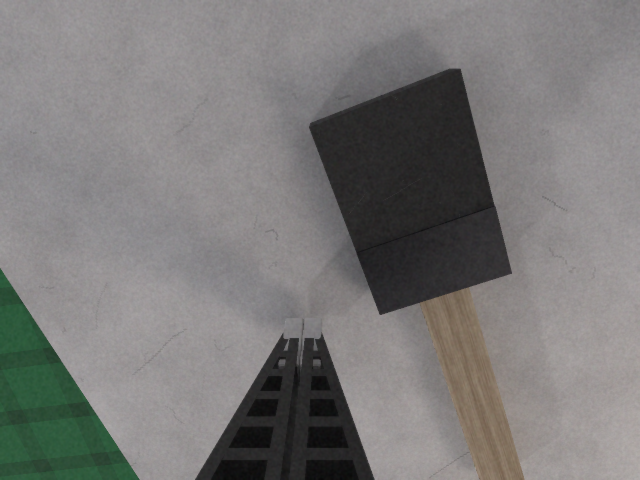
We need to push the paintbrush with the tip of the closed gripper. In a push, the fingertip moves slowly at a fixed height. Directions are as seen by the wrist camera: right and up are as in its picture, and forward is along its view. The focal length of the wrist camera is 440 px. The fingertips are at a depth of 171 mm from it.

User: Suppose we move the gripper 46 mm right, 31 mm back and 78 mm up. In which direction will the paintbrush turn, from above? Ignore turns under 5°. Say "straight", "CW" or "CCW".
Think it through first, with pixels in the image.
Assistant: The push goes from (304, 333) to (446, 107).
In the image, it goes mostly up.
The center of mass is at (439, 284).
The push's line passes left of the center of mass.
Pushing up, left of the center of mass, turns it clockwise.
Answer: CW
